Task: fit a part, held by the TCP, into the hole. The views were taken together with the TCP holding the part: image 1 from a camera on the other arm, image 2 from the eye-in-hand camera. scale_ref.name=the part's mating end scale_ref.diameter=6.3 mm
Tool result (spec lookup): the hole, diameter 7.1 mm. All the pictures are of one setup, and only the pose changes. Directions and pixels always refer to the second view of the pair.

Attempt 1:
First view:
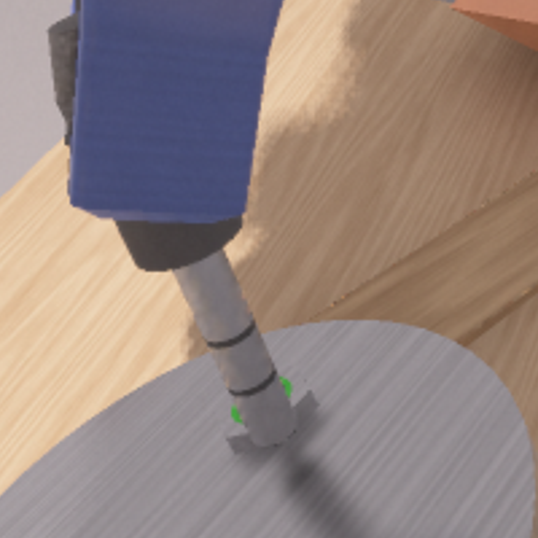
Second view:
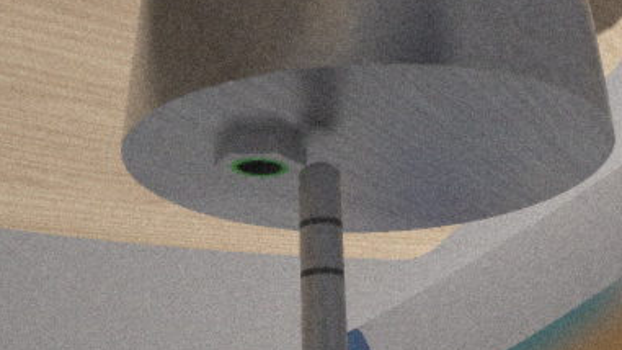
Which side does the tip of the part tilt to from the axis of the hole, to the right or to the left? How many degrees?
Left, 2°

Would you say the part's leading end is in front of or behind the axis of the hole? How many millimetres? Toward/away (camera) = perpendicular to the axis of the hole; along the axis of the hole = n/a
In front, 1.3 mm
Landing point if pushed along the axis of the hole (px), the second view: (319, 166)
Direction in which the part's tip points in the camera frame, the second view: [-0.03, -0.84, 0.53]

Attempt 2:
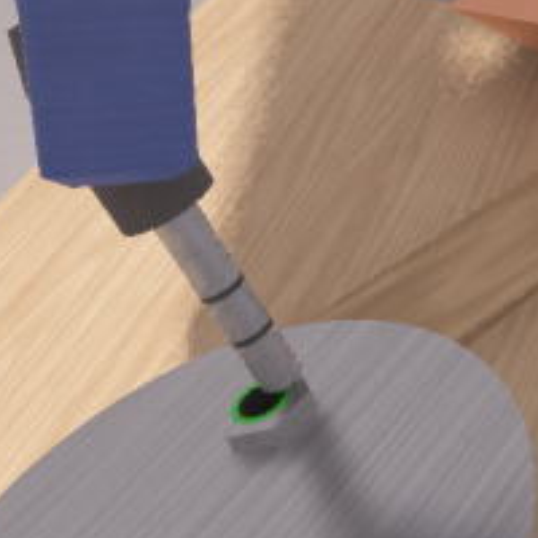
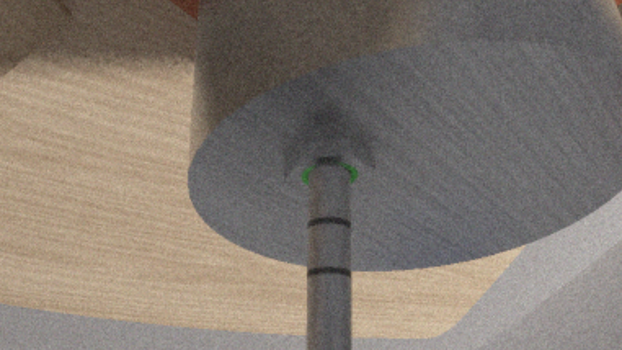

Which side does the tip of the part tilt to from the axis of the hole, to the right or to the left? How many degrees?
Right, 4°

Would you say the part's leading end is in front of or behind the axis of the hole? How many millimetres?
In front, 4.0 mm
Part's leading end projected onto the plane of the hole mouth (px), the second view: (329, 164)
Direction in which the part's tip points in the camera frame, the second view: [0.01, -0.84, 0.54]
